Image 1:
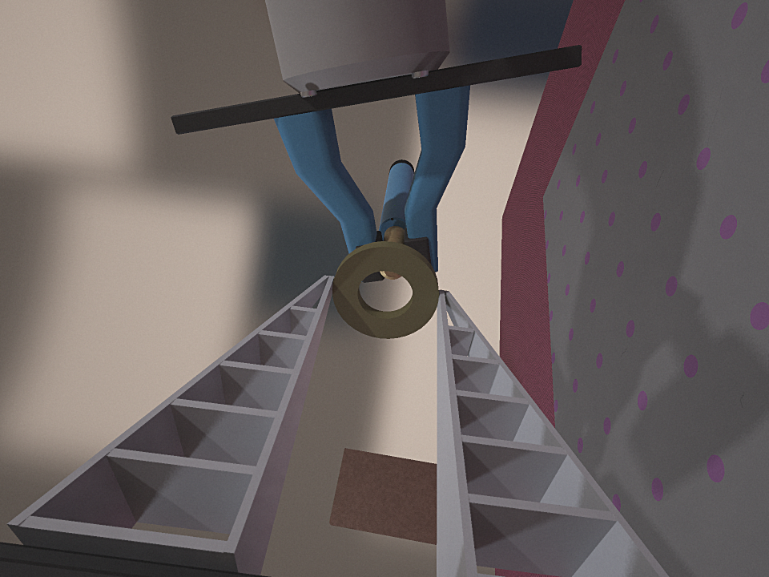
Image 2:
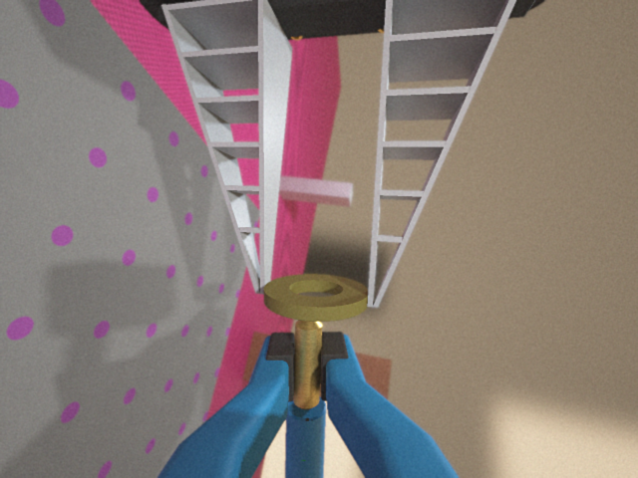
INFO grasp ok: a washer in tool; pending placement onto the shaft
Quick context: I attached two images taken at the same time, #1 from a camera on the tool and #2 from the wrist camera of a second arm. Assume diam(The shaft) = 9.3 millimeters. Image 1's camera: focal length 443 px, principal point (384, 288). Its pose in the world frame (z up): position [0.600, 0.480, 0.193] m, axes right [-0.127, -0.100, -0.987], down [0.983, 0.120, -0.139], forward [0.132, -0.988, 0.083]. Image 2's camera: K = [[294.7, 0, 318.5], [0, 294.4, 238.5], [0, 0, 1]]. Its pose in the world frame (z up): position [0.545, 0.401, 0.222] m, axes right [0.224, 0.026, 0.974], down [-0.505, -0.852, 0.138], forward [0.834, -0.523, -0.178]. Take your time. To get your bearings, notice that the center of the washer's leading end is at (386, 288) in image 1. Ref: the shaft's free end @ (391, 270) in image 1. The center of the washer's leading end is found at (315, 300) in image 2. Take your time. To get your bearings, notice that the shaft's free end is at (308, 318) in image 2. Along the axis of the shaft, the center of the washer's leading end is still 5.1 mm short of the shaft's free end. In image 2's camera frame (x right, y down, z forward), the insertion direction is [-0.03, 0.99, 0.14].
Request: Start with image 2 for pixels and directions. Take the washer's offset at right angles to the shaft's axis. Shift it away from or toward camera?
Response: Toward

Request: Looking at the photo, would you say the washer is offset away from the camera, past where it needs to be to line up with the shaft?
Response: Yes
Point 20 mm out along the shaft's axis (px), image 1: (388, 300)
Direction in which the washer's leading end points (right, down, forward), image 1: [0.07, -0.50, 0.86]
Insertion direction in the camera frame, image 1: [0.06, -0.50, 0.86]
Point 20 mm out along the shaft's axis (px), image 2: (310, 261)
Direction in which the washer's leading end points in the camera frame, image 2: [-0.04, 0.99, 0.15]
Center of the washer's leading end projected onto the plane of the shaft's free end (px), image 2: (315, 314)
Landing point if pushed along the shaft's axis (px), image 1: (386, 281)

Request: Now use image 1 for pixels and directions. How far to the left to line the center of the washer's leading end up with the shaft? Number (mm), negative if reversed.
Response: -1.3

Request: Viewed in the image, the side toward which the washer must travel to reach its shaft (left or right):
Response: Right
